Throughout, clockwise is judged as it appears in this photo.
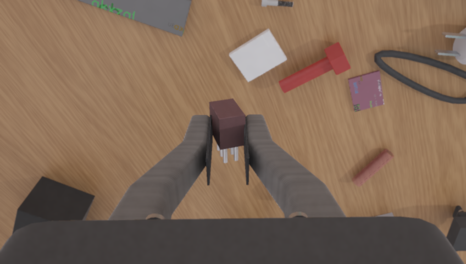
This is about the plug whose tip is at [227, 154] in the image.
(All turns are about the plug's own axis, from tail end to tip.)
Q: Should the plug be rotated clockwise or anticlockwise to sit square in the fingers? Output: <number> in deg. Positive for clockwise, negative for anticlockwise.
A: 17
